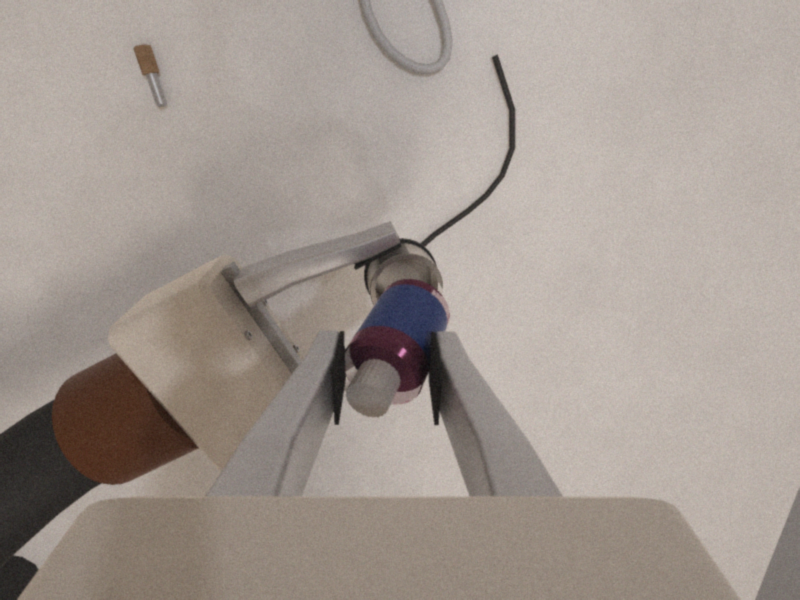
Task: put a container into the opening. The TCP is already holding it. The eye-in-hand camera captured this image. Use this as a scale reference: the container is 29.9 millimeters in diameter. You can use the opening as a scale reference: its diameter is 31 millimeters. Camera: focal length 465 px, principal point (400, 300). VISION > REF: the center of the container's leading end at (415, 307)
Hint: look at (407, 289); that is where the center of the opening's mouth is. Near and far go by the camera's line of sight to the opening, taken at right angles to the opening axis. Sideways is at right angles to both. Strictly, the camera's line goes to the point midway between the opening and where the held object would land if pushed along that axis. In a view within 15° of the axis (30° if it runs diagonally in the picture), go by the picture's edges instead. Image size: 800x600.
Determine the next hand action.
Tilt the container's rear end 28 degrees to the right, pivoting on its leading end. Move the container 3.8 mm away from the viewer. Then guide it straight in.

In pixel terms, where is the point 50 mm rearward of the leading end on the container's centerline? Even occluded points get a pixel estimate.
(373, 388)

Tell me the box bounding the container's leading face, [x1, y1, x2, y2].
[386, 280, 446, 332]

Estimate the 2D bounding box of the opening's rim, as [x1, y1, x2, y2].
[375, 259, 438, 318]

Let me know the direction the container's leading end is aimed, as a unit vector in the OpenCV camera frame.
[0.31, -0.52, 0.79]

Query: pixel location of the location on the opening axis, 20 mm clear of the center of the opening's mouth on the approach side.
(413, 304)

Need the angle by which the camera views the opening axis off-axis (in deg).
22 degrees

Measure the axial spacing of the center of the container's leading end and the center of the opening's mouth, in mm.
32.7 mm

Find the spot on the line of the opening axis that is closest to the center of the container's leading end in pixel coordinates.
(418, 315)

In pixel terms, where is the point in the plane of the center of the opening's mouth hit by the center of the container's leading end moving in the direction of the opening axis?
(404, 282)
